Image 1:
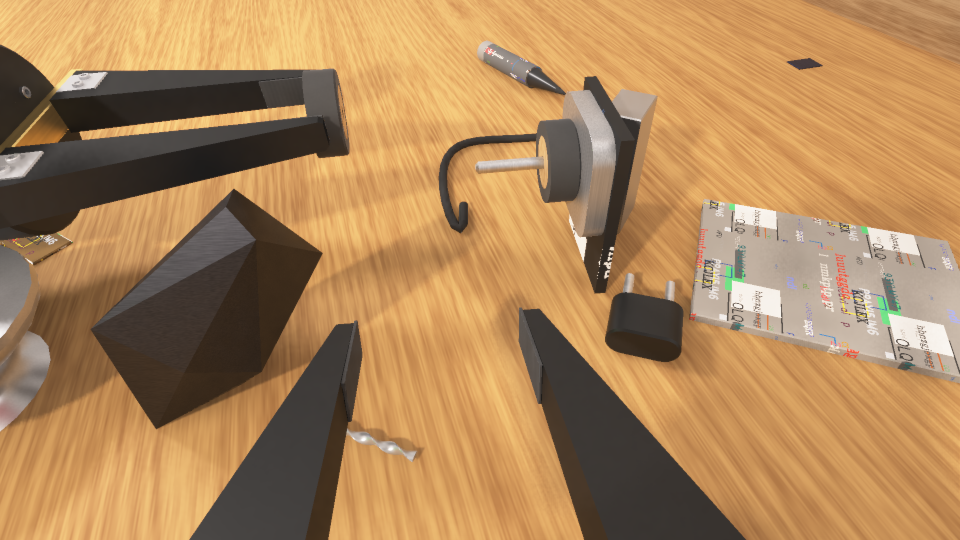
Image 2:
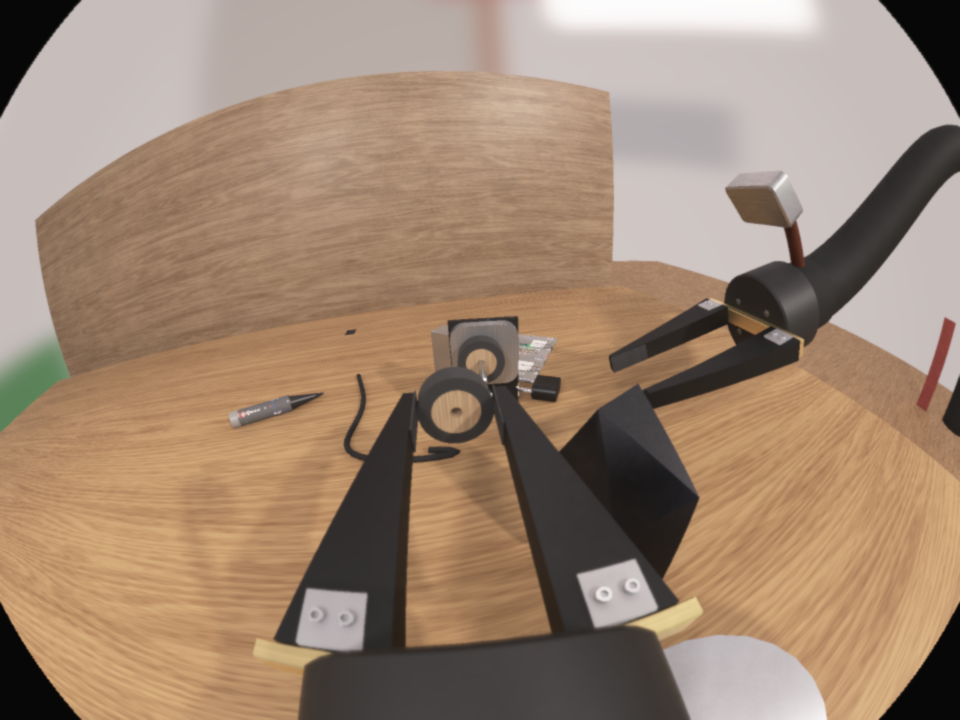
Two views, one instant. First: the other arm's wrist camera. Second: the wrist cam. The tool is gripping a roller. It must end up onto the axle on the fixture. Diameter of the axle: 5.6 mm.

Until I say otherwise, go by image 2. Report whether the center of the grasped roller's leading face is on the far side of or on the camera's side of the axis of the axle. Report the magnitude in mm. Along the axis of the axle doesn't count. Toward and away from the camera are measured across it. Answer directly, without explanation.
camera's side, 23 mm
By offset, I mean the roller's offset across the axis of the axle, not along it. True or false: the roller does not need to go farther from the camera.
False
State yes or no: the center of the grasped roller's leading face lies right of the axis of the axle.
no
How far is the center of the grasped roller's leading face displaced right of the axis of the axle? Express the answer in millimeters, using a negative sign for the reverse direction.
-18
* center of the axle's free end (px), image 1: [475, 167]
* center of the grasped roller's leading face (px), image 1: [342, 112]
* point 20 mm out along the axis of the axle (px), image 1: [432, 171]
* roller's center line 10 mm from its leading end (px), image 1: [319, 114]
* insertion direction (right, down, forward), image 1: [0.99, -0.09, 0.05]
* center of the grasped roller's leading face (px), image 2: [454, 399]
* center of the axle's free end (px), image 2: [483, 382]
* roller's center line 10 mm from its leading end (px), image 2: [455, 409]
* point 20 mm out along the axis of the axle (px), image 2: [485, 397]
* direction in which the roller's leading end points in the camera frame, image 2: [-0.15, -0.38, 0.91]
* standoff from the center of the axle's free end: 58 mm
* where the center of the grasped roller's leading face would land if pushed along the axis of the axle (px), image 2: [456, 353]
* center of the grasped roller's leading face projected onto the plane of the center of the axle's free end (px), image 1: [470, 103]
